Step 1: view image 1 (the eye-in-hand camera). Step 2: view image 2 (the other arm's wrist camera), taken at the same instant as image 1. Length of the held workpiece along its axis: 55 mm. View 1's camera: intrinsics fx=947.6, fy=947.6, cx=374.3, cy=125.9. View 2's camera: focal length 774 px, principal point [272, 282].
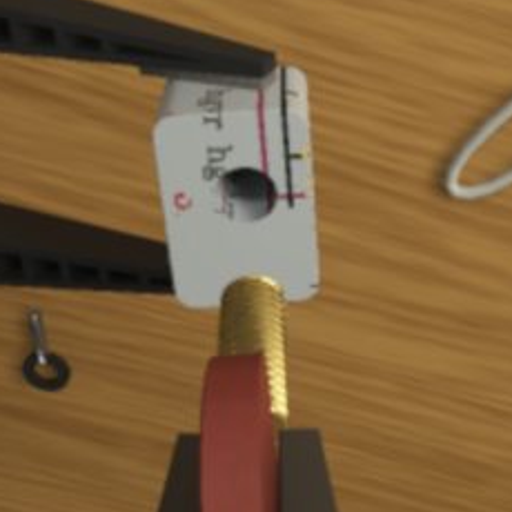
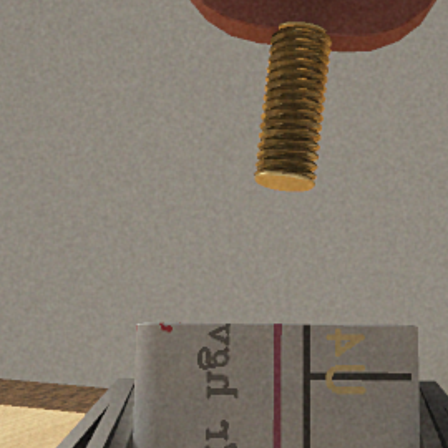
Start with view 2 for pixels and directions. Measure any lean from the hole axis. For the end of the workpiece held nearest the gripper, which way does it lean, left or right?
right

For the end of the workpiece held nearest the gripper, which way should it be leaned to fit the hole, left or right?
left

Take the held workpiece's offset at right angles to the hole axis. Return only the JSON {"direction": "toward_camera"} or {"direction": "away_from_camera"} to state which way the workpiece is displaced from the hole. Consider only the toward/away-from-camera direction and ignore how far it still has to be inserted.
{"direction": "away_from_camera"}
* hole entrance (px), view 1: [245, 195]
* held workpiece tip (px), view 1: [252, 298]
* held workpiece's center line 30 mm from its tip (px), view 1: [249, 463]
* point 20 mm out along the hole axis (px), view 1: [241, 262]
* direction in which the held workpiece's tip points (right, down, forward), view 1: [-0.10, -0.54, 0.84]
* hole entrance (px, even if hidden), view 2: [253, 330]
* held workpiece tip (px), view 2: [284, 183]
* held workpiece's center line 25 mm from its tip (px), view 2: [301, 33]
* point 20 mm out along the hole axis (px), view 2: [254, 200]
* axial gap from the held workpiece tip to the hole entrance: 23 mm
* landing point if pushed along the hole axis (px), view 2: [283, 331]
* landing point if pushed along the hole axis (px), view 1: [256, 217]
